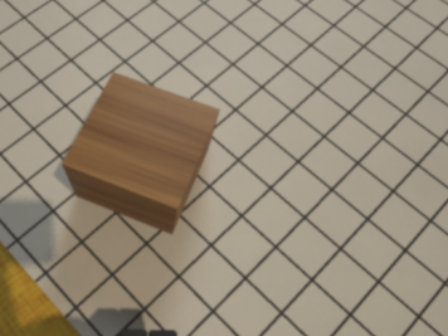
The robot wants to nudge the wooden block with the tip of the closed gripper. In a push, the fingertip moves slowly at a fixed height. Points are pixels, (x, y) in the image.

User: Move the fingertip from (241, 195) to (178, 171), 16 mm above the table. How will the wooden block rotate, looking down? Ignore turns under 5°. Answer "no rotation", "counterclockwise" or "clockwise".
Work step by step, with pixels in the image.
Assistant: In the image, it goes mostly left.
The center of mass is at (143, 155).
The push's line passes through the center of mass.
Pushing left, through the center of mass, slides it with almost no turn.
Answer: no rotation
